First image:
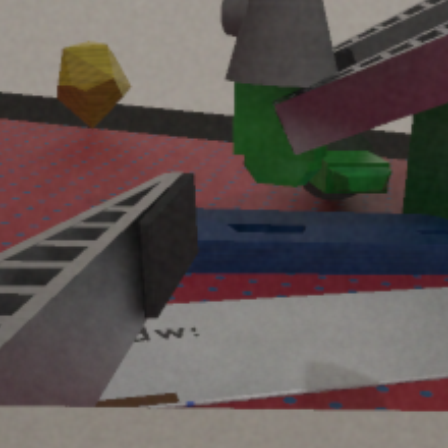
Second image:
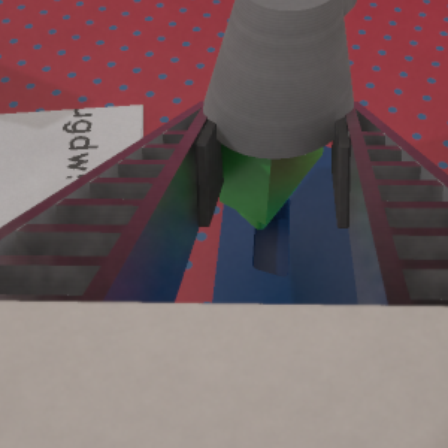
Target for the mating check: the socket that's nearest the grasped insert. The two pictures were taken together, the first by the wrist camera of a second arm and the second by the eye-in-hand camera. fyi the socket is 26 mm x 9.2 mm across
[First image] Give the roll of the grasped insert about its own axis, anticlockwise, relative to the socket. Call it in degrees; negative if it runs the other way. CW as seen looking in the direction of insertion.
-29
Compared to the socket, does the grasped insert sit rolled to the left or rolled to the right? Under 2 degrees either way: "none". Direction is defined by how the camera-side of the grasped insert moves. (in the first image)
Left
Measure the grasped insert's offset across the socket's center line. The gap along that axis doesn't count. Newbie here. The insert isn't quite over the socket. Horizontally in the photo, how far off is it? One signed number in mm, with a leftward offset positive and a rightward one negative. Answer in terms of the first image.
-2.2 mm
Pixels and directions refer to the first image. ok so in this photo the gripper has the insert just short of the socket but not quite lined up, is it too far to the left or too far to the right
too far to the right
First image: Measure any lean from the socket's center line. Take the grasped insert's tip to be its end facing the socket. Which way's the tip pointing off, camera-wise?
Toward the camera.
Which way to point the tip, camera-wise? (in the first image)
Away from the camera.
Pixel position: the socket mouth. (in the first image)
[268, 228]
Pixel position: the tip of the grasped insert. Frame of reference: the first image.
[278, 183]
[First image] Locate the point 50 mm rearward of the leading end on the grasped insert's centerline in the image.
[284, 24]
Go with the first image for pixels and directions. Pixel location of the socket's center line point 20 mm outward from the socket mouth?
[273, 168]
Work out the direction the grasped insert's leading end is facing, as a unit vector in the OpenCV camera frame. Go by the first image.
[-0.05, 0.98, 0.18]
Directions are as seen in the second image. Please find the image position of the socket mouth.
[271, 234]
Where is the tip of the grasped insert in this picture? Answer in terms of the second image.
[270, 203]
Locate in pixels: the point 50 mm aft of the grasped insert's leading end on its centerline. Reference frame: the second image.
[286, 34]
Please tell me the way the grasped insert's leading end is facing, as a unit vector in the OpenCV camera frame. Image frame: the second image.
[-0.08, 0.77, 0.64]
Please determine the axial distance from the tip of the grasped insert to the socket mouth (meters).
0.0152 m
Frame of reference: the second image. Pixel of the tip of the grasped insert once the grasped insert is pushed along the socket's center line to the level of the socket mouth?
[269, 241]
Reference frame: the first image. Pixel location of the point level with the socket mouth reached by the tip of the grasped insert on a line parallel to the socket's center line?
[275, 229]
